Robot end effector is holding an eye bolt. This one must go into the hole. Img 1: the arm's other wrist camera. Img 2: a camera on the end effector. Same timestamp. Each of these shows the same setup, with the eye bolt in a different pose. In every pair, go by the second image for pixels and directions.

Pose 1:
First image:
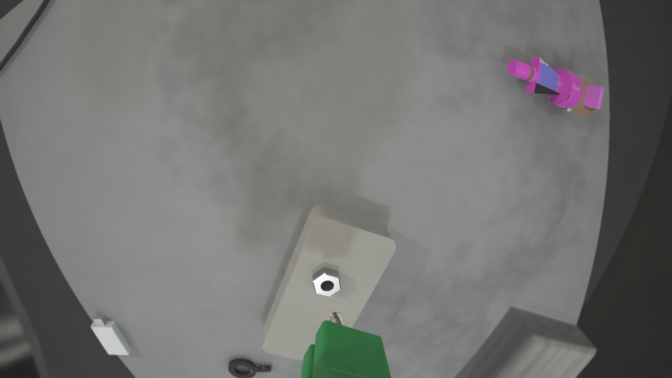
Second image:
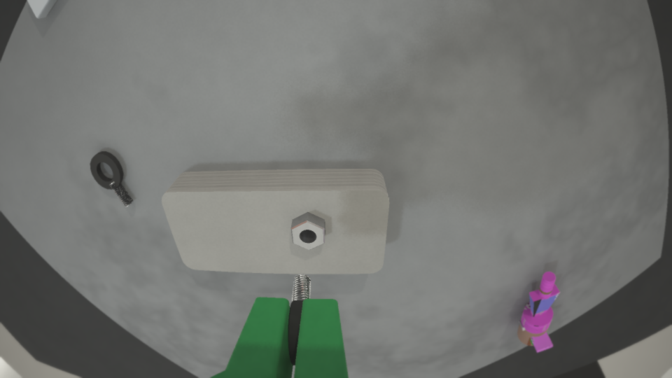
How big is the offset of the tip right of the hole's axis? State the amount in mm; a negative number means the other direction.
-0.2

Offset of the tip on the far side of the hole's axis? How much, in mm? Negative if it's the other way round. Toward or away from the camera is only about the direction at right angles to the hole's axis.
1.1
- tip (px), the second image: [302, 279]
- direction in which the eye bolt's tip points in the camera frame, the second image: [-0.02, -0.57, 0.82]

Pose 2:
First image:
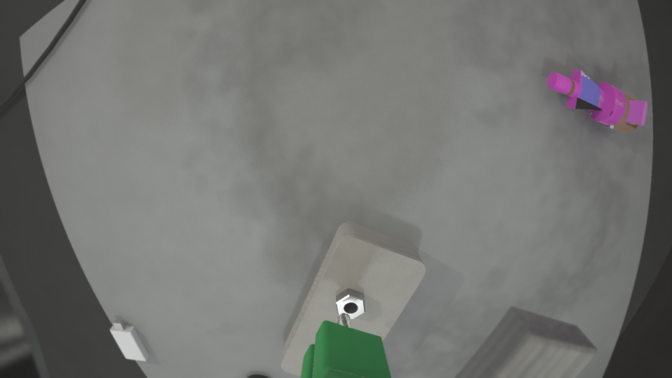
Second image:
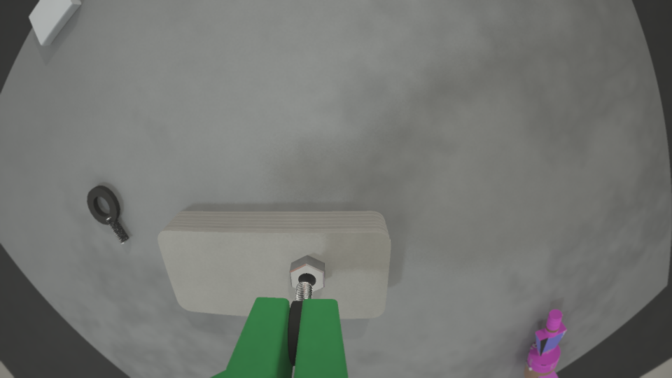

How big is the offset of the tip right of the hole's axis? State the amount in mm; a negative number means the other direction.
-0.5

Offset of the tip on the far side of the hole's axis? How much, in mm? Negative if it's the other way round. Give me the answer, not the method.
-3.3
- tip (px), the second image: [304, 287]
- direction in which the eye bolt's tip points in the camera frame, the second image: [0.00, -0.40, 0.91]
